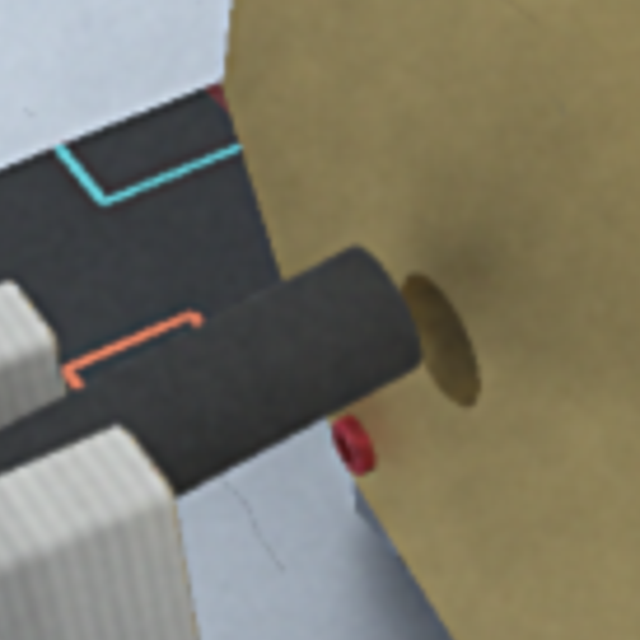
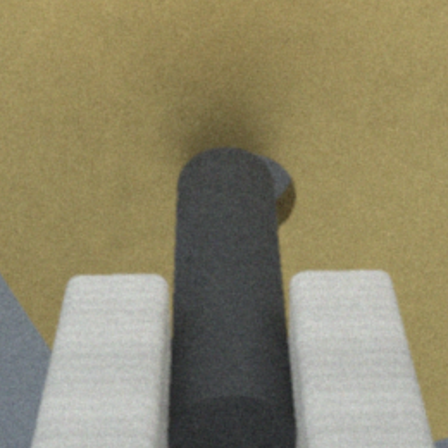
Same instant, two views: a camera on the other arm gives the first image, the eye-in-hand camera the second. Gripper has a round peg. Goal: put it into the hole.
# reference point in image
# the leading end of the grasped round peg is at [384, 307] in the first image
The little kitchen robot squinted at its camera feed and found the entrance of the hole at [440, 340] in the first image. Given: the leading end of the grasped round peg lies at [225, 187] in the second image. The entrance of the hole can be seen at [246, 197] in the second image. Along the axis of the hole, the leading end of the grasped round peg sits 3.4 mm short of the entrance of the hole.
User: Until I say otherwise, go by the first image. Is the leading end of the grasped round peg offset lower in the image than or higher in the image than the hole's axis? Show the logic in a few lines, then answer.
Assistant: Tip at [384, 307], hole at [440, 340]
Gap along the axis ≈ 3.4 mm
Pushed straight in, it lands at [420, 291]
Its miss has a component of 52.7 px up in the image
Scale that way ≈ 12.75 px/mm
Offset = 52.7 / 12.75 = 4.1 mm
=> higher
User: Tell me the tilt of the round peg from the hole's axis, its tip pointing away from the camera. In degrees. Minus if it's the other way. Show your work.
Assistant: If it were straight, the round peg would be seen about 70° from end-on
It's seen about 72° from end-on
Its rear end leans 72 - 70 = 2° away from the camera, so its tip points towards the camera
=> -2
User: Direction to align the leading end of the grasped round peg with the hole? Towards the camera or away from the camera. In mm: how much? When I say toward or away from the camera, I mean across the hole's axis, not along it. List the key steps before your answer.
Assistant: The first image: tip at [384, 307], hole at [440, 340]
The second image: tip at [225, 187], hole at [246, 197]
Let g be the gap along the axis, d the offset away from the first image's camera, and s the offset downward in the first image
s ≈ -4.1 mm
In the first image it looks 2.9 mm out along the axis: 0.93 g + 0.36 d = 2.9
In the second image it looks -2.3 mm across the axis (right is positive): -0.74 d + 0.67 s = -2.3
Solving: g = 3.4 mm, d = -0.6 mm
=> away, 0.6 mm
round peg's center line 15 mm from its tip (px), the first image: [217, 395]
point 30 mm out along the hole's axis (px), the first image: [98, 499]
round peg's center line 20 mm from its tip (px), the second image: [228, 307]
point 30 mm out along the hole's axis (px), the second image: [255, 369]
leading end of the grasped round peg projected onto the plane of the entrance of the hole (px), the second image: [225, 172]
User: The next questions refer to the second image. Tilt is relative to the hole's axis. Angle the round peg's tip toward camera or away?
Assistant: away
